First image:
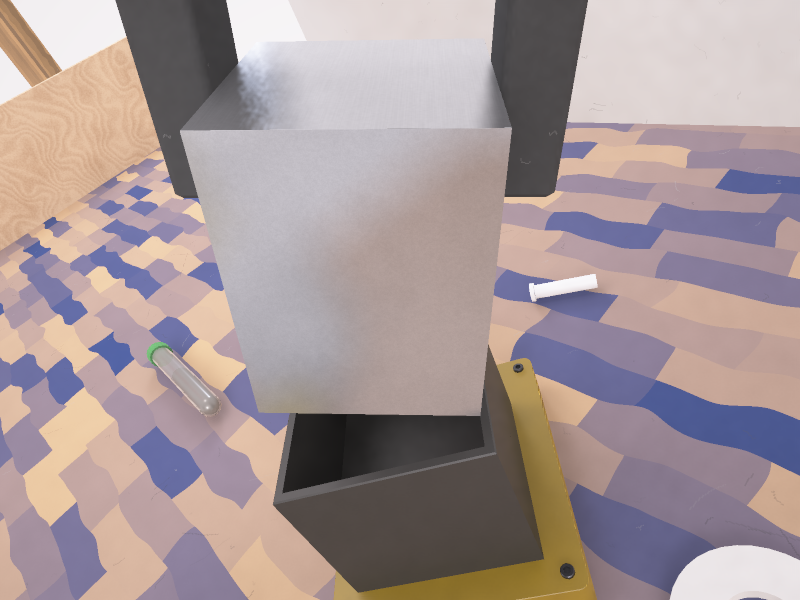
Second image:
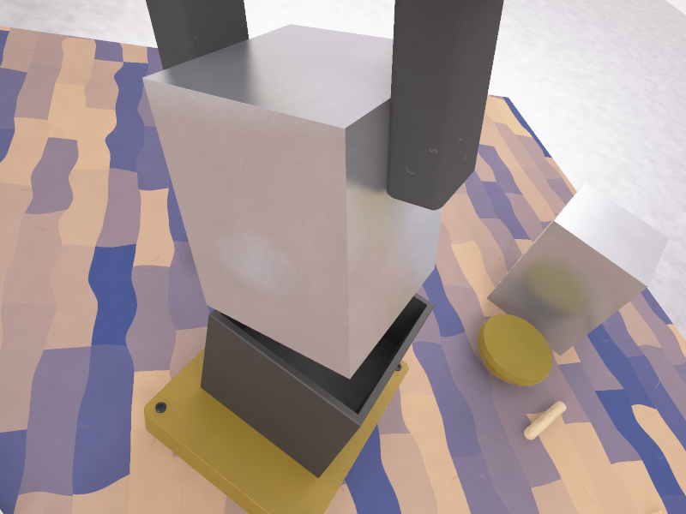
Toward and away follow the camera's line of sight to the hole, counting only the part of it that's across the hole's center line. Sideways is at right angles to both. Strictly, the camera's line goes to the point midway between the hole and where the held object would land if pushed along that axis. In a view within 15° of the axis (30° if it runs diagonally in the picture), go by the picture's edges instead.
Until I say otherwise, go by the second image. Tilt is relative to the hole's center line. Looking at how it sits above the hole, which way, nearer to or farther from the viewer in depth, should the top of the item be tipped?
Toward the viewer
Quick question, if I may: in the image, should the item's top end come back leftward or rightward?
It should come back 19° rightward.
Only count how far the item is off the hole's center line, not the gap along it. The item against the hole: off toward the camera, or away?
toward the camera
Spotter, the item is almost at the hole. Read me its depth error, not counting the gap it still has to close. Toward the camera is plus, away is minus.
+3.9 mm
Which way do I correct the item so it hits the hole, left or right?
right
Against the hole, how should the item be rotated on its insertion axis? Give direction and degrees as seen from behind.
Anticlockwise 3°
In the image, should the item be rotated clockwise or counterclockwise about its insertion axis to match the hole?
counterclockwise
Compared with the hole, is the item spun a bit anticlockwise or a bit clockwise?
clockwise
